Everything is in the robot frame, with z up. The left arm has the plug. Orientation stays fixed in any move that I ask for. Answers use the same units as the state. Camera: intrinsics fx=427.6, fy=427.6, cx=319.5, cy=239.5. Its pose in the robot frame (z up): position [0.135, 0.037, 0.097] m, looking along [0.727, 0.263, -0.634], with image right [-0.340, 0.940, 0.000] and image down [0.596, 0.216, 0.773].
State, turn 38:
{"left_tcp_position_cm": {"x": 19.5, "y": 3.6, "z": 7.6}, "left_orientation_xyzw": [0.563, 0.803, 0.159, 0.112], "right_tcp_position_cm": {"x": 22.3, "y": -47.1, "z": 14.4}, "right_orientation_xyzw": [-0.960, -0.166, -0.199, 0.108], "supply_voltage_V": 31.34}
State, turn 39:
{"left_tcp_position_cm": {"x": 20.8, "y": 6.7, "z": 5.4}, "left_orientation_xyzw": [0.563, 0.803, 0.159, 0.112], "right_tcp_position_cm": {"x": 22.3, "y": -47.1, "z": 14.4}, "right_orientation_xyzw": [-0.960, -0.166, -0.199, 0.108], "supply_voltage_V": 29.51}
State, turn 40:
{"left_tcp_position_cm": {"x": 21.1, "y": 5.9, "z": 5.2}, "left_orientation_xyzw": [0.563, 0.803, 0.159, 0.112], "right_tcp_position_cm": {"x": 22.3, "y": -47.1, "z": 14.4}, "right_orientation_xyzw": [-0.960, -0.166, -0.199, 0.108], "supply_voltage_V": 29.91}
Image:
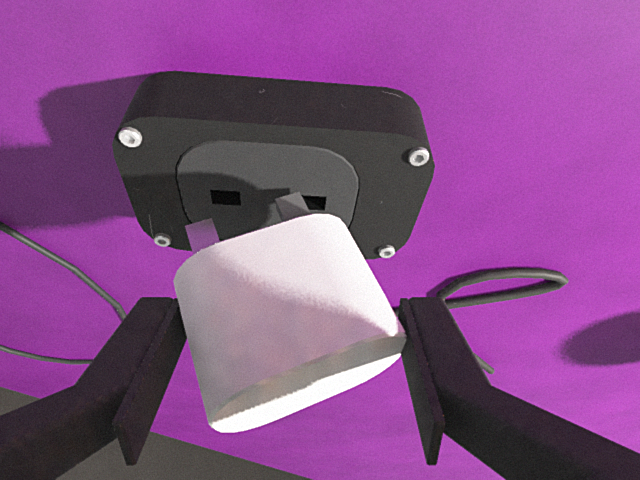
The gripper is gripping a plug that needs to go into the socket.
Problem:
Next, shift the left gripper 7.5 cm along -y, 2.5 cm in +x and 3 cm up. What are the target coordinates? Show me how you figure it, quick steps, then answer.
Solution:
Now at {"x": 21.1, "y": 5.9, "z": 5.2}
Move by {"x": 2.5, "y": -7.5, "z": 3.0}
x: 21.1 + 2.5 = 23.6
y: 5.9 - 7.5 = -1.6
z: 5.2 + 3.0 = 8.2
Answer: {"x": 23.6, "y": -1.6, "z": 8.2}

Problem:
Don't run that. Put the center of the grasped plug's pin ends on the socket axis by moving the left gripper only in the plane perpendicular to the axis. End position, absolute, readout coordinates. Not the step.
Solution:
{"x": 21.2, "y": 6.5, "z": 5.2}

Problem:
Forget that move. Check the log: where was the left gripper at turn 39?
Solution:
{"x": 20.8, "y": 6.7, "z": 5.4}
